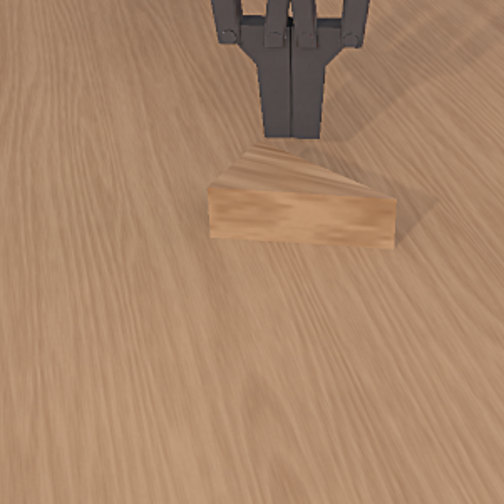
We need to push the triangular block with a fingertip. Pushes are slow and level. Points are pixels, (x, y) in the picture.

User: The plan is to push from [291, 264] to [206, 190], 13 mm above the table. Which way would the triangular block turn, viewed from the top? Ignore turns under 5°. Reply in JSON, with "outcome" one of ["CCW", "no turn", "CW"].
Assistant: {"outcome": "CW"}
